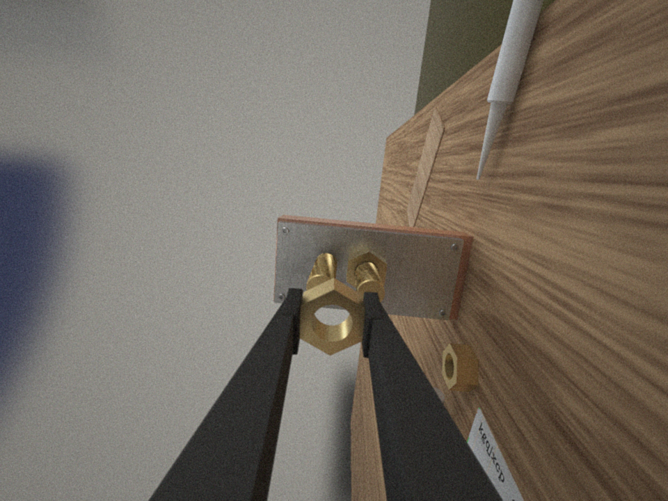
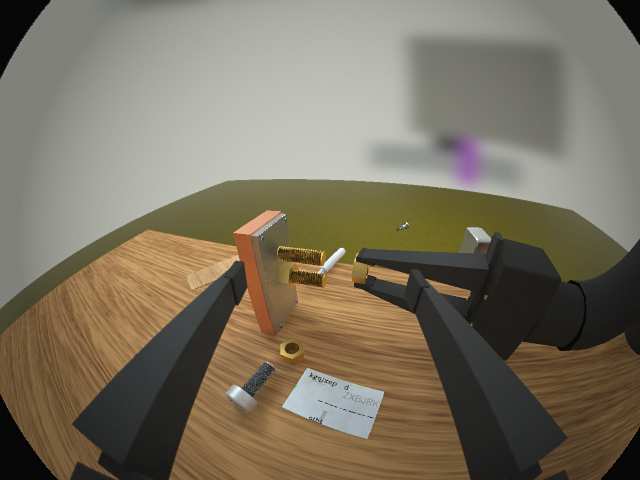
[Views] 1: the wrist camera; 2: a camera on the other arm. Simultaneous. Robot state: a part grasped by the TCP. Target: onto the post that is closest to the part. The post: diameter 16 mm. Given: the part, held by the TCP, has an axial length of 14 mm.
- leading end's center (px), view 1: (332, 308)
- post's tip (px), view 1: (320, 288)
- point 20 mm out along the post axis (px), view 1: (316, 302)
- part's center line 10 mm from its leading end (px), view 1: (332, 319)
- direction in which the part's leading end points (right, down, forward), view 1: [-0.01, -0.25, 0.97]
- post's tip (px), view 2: (323, 258)
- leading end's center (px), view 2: (354, 267)
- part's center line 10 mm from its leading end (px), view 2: (364, 269)
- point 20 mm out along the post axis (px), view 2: (342, 261)
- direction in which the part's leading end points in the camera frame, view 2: [-0.95, -0.15, 0.27]
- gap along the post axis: 31.5 mm
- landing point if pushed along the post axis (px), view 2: (324, 263)
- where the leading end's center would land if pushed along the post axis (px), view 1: (334, 284)
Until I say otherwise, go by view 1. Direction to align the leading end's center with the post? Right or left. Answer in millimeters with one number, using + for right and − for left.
-7.6
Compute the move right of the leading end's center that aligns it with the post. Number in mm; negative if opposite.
-7.6
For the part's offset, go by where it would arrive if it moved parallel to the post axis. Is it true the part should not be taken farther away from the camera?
No
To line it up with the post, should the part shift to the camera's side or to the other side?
the other side
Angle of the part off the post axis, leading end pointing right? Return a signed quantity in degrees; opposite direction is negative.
-3
